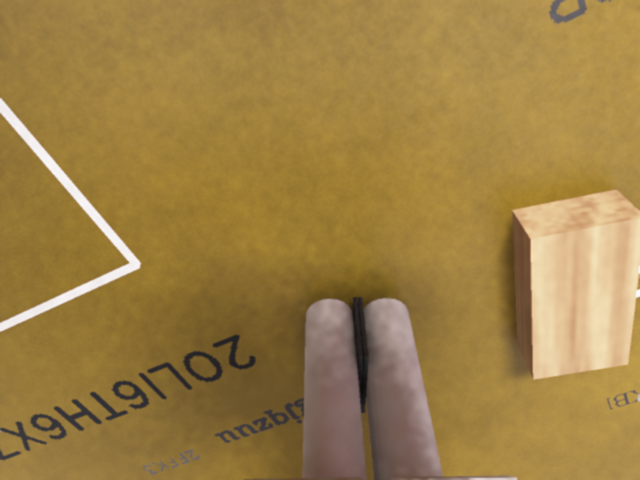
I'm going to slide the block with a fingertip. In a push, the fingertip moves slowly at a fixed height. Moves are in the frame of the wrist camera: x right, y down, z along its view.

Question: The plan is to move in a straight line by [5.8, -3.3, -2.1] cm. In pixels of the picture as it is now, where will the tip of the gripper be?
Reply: [606, 199]

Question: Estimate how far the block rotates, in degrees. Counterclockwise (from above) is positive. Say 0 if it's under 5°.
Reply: -56
